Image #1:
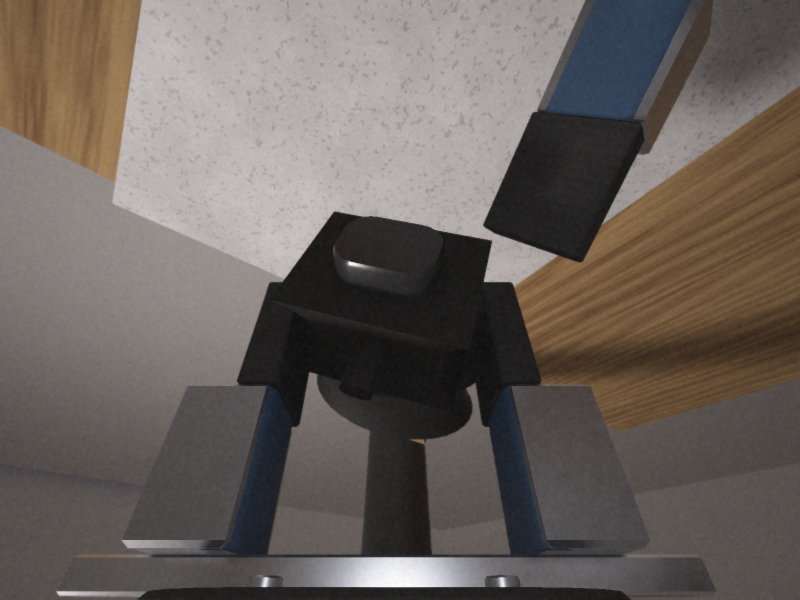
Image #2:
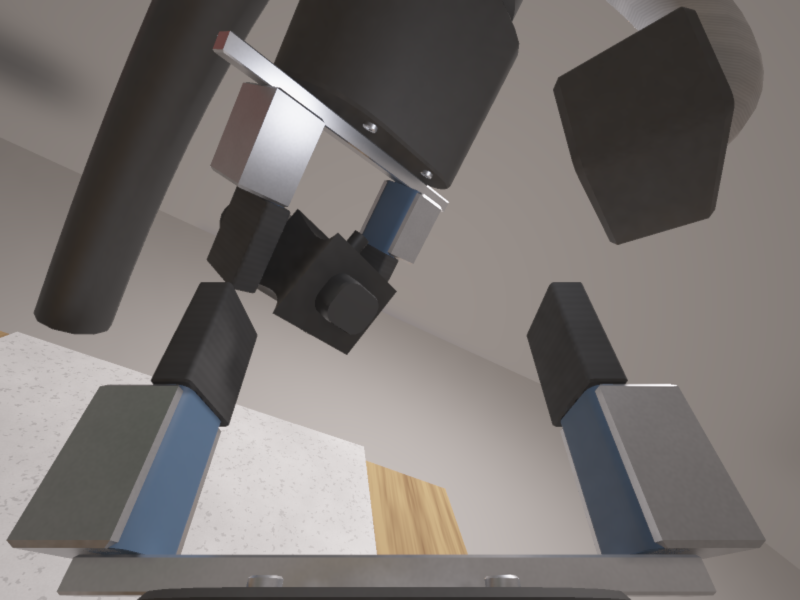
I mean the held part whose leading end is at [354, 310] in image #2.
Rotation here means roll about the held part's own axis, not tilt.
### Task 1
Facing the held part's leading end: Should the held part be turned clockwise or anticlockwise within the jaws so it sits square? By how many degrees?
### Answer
17° anticlockwise
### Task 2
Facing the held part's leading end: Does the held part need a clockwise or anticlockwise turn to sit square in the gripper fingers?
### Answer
anticlockwise
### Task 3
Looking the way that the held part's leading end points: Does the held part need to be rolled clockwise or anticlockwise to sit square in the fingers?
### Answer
clockwise
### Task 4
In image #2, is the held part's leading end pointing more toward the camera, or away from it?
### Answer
toward
